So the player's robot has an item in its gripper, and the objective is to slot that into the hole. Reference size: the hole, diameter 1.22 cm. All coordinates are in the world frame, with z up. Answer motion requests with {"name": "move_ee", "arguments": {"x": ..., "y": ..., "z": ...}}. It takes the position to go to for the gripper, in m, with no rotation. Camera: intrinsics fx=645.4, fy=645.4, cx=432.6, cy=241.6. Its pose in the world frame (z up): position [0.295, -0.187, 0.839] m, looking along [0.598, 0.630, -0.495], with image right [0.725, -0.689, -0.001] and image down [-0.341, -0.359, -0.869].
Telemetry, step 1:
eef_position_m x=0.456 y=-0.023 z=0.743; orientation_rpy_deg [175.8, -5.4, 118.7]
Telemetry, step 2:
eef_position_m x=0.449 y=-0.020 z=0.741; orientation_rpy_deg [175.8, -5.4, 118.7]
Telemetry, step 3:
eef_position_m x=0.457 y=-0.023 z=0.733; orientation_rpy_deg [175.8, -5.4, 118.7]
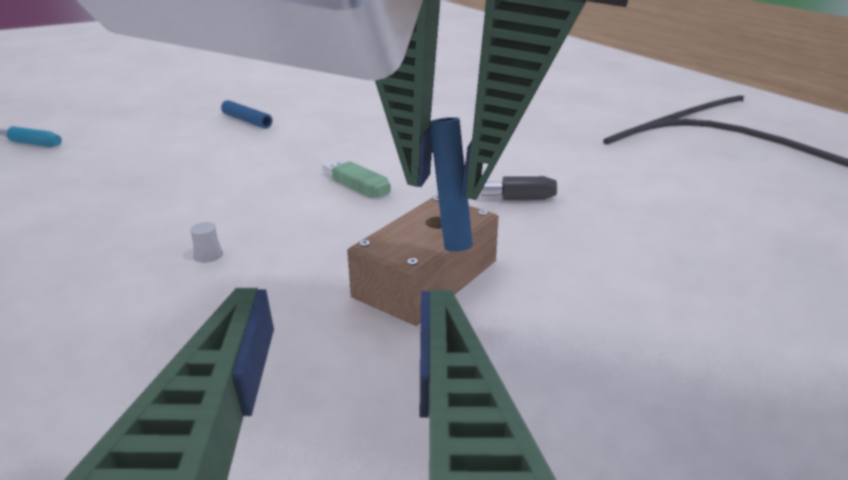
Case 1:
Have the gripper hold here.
{"name": "move_ee", "arguments": {"x": 0.457, "y": -0.023, "z": 0.733}}
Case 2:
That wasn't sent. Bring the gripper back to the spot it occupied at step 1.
{"name": "move_ee", "arguments": {"x": 0.456, "y": -0.023, "z": 0.743}}
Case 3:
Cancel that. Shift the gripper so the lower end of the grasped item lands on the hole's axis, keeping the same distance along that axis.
{"name": "move_ee", "arguments": {"x": 0.476, "y": 0.009, "z": 0.733}}
